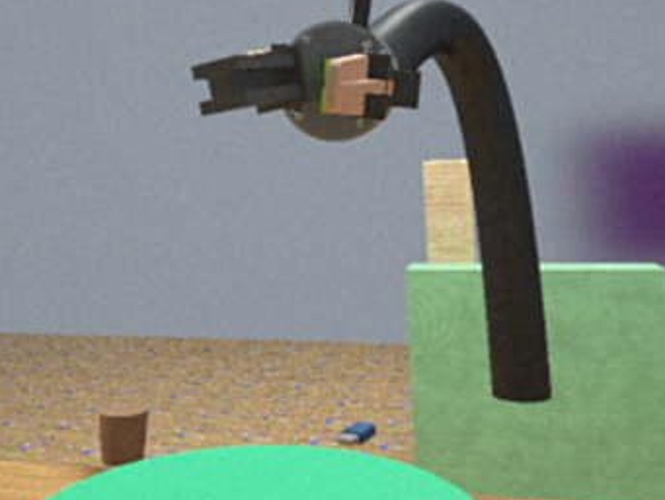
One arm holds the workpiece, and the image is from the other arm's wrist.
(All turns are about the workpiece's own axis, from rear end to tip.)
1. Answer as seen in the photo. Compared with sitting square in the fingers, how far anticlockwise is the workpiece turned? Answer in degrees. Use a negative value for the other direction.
+19
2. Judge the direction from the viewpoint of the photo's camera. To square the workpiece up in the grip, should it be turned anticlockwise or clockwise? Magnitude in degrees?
19° clockwise
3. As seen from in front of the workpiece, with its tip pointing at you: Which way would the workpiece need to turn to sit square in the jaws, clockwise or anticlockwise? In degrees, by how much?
19° clockwise
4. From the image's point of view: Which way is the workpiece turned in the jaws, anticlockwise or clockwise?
Anticlockwise
